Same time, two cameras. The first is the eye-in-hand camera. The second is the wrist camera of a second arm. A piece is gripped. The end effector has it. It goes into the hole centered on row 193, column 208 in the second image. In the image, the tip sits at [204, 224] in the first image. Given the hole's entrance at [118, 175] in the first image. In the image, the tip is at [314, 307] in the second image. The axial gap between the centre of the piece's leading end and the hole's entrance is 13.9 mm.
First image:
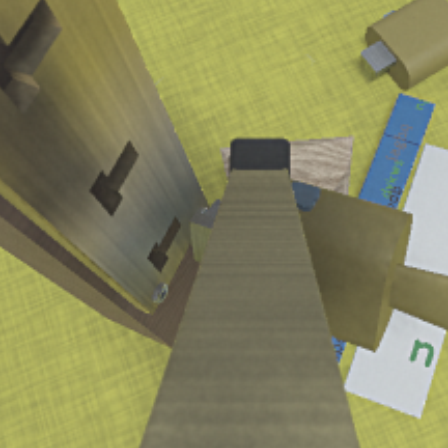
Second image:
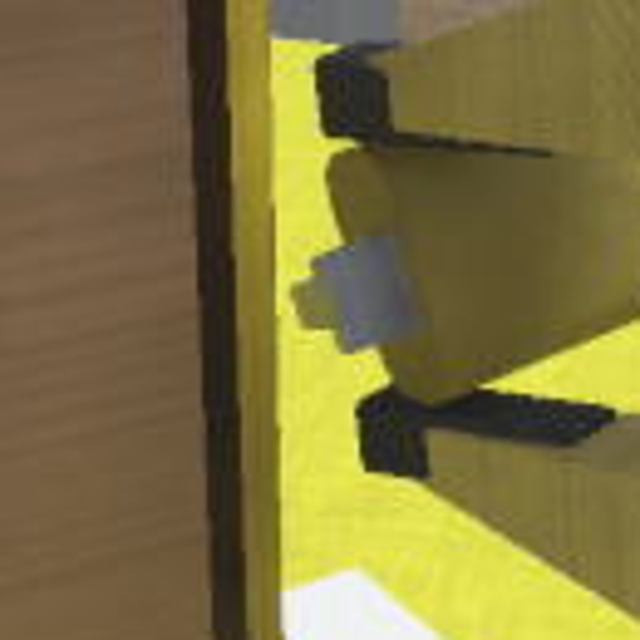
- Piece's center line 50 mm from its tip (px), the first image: [434, 299]
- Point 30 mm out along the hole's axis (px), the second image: [449, 145]
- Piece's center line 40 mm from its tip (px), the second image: [595, 199]
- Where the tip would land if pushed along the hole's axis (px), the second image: [203, 332]
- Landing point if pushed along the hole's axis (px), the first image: [148, 200]

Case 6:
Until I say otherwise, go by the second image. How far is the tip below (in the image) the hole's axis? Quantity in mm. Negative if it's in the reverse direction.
14.5

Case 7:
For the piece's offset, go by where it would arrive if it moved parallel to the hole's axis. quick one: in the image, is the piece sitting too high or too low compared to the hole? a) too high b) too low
b

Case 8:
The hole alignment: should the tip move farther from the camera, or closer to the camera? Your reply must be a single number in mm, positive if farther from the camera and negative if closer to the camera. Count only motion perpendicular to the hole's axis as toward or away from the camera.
-10.5

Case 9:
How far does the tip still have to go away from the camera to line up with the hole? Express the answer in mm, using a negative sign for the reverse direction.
-10.5

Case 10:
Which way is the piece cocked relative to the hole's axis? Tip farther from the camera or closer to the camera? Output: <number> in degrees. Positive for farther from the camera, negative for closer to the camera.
1

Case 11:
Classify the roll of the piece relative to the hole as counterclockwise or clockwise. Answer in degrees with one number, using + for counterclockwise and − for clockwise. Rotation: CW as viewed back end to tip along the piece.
-25

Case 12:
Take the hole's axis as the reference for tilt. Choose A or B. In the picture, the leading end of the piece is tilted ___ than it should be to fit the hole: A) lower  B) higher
A

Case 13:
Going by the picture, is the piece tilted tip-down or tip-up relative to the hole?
tip-down

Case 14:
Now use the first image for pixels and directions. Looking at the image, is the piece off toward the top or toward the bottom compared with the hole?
It's off toward the bottom of the image.

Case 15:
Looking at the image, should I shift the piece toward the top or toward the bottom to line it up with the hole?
Shift it toward the top of the image.

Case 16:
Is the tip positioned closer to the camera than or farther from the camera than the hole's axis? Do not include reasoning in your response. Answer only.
Farther

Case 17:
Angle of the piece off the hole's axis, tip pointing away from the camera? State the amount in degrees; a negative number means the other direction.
6

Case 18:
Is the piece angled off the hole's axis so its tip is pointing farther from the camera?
Yes
